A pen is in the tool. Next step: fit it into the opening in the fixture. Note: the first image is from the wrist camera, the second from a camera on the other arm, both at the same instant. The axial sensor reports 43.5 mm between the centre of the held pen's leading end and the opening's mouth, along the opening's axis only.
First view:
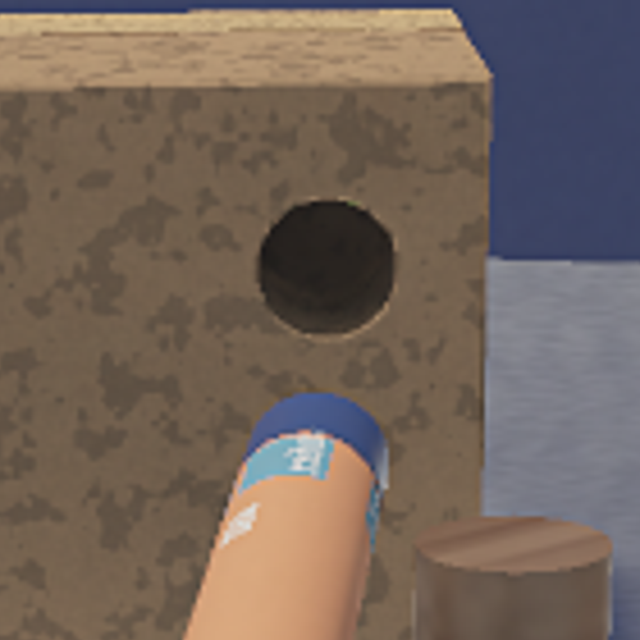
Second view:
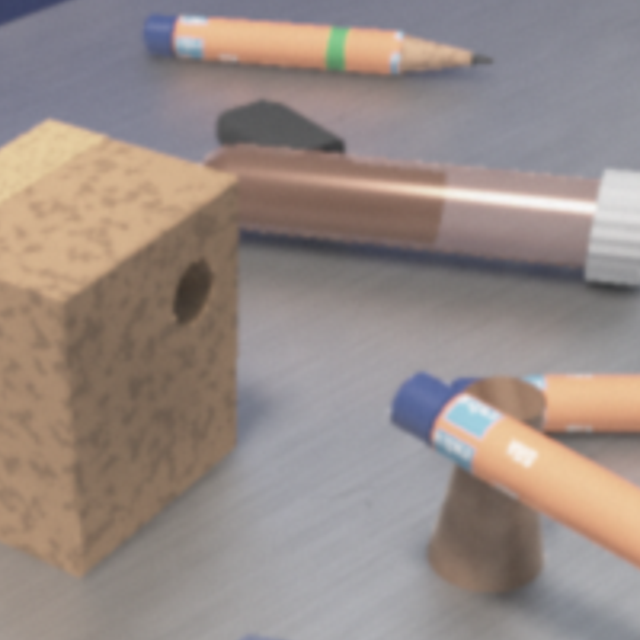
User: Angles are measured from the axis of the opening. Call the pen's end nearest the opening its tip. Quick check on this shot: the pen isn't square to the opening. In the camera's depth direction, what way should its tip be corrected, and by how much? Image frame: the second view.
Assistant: Toward the camera, 3.2°
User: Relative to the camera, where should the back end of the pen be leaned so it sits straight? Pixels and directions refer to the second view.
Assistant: Away from the camera
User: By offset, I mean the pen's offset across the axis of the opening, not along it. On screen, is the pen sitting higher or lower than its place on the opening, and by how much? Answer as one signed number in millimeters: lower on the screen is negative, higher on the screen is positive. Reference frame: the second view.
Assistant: -5 mm
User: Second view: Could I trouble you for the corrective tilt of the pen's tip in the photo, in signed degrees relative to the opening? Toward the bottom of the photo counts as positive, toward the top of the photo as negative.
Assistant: +8.9°
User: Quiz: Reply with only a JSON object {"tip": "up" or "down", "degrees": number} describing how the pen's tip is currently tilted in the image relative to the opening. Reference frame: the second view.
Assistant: {"tip": "up", "degrees": 8.9}
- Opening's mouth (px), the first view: [327, 269]
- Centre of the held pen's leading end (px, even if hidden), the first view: [319, 455]
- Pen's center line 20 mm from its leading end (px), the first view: [290, 562]
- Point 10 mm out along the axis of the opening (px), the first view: [332, 294]
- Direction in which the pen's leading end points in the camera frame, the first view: [0.12, -0.44, 0.89]
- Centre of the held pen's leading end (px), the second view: [405, 397]
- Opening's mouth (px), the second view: [194, 293]
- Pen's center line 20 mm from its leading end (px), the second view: [507, 454]
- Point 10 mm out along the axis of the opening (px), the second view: [242, 309]
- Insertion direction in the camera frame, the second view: [-0.77, -0.38, 0.51]
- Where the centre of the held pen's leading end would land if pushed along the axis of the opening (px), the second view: [186, 320]
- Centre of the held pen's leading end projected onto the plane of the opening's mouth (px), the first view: [297, 319]
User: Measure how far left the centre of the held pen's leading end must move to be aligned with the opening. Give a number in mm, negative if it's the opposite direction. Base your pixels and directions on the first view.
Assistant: -2
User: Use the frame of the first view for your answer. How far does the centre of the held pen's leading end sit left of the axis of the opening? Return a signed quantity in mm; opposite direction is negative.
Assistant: +2
